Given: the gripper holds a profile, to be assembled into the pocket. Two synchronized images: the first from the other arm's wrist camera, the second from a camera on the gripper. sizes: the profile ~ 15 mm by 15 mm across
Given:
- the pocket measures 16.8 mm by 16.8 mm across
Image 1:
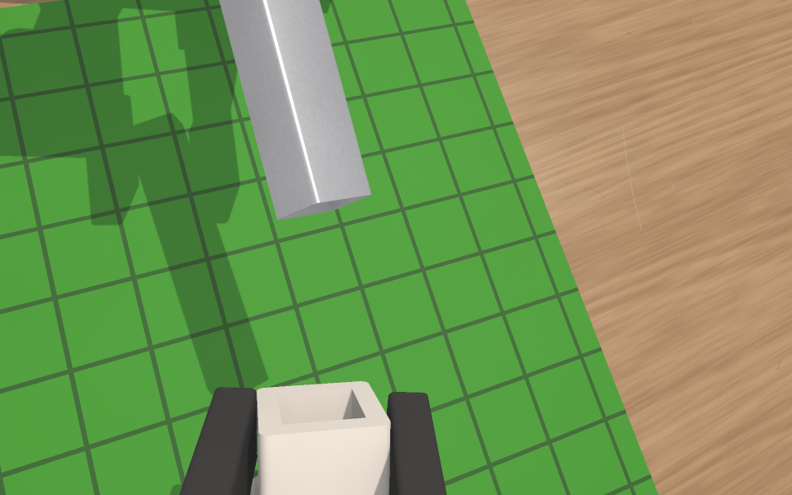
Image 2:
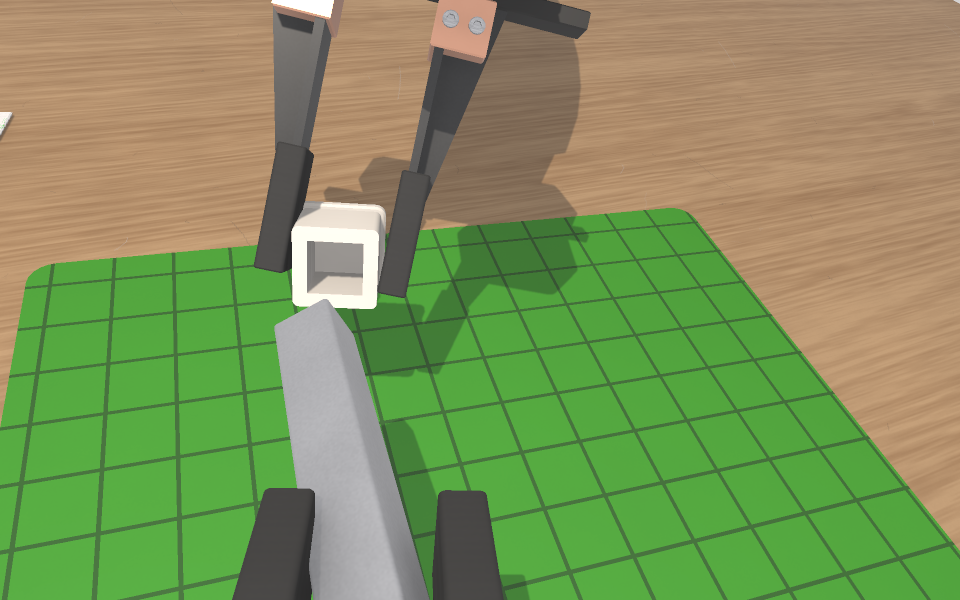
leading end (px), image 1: (324, 207)
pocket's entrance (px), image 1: (319, 405)
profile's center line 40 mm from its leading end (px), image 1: (275, 22)
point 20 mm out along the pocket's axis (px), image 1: (319, 312)
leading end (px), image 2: (315, 332)
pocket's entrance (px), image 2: (335, 268)
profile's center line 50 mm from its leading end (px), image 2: (347, 479)
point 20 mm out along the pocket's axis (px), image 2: (328, 292)
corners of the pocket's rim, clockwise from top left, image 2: (306, 240), (363, 243), (362, 295), (307, 293)
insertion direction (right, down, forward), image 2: [-0.09, -0.37, 0.92]
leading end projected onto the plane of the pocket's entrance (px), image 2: (331, 275)
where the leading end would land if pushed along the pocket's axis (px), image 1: (323, 400)

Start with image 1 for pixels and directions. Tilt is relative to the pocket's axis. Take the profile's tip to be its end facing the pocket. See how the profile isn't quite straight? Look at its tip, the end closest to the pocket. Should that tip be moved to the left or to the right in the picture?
Left

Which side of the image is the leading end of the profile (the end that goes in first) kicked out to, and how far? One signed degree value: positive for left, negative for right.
-14.9°

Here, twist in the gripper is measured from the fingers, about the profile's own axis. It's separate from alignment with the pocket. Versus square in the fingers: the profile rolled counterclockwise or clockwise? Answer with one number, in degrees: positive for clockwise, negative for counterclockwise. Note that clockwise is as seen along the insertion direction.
-28.8

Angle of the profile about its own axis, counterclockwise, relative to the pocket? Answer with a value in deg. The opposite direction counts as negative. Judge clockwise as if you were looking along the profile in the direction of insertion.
+30.2

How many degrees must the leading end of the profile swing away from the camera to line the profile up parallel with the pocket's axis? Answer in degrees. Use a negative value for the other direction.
+10.1

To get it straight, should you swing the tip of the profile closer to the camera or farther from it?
farther

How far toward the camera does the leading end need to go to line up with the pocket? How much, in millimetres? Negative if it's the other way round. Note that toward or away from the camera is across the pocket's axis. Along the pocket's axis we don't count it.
+2.4

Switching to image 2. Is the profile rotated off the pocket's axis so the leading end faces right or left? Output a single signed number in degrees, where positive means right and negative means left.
-16.0

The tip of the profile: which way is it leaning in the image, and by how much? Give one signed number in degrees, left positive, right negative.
16.0°

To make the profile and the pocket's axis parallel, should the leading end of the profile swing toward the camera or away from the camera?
away
